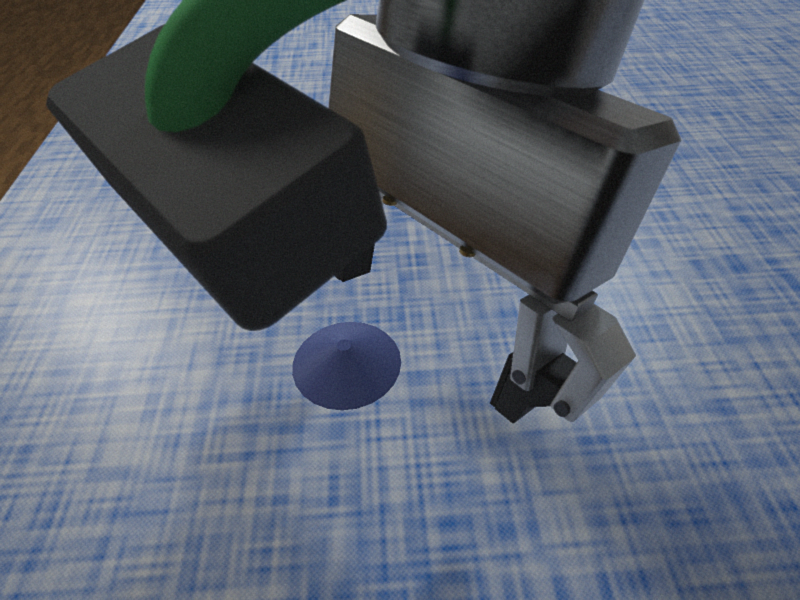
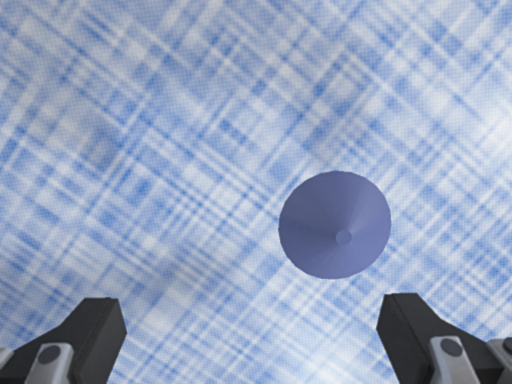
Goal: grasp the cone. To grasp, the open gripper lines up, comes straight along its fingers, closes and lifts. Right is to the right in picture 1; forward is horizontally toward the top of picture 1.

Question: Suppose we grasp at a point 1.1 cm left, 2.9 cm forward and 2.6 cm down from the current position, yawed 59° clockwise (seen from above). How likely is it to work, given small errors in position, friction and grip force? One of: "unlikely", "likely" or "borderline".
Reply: unlikely
